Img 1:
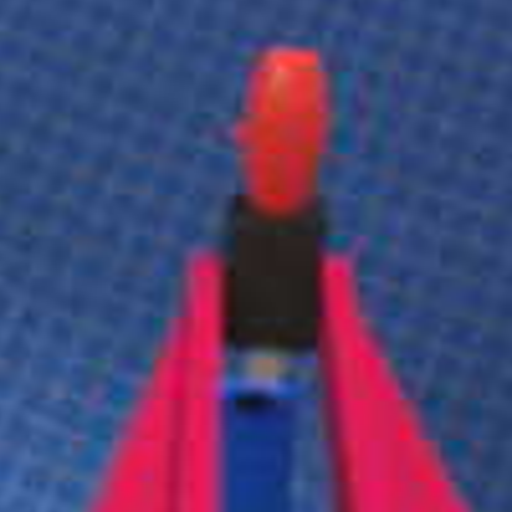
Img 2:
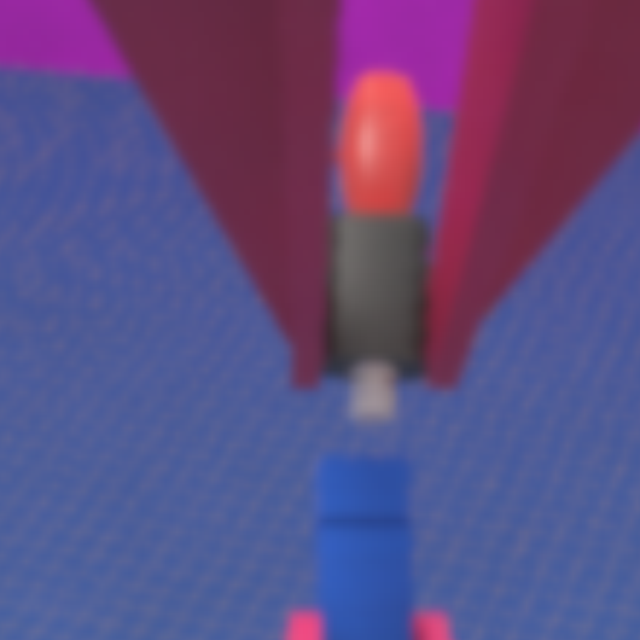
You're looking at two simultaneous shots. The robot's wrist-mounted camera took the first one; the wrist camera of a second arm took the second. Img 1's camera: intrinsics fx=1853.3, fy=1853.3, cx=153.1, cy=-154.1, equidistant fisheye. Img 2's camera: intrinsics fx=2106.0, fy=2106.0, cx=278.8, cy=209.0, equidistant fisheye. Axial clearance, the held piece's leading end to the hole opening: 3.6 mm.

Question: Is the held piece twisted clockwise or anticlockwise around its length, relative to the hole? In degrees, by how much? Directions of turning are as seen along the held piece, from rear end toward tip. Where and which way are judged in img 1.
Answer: Hard to tell from this view: somewhere between 12° clockwise and 48° anticlockwise. I'd look again from closer, or from another side.
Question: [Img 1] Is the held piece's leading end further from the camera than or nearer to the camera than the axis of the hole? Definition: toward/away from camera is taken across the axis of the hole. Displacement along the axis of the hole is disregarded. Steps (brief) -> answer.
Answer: Img 1: tip at (262, 379), hole at (253, 399)
Img 2: tip at (372, 419), hole at (363, 465)
Let g be the gap along the axis, d the offset away from img 1's camera, and s the offset to the right in img 1
s ≈ 0.8 mm
In img 1 it looks 2.0 mm out along the axis: 0.87 g + 0.49 d = 2.0
In img 2 it looks 4.1 mm out along the axis: 0.97 g - 0.25 d = 4.1
Solving: g = 3.6 mm, d = -2.3 mm
So: Nearer
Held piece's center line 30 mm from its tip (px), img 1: (288, 92)
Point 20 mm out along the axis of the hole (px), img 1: (260, 218)
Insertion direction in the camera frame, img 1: [-0.01, 0.98, 0.21]
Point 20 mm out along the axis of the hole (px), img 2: (361, 256)
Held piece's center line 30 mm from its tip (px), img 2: (382, 115)
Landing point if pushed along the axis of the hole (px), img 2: (372, 458)
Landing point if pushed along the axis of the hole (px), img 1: (261, 411)
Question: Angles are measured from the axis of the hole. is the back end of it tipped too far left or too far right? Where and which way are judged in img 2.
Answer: right
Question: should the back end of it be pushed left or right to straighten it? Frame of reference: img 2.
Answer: left
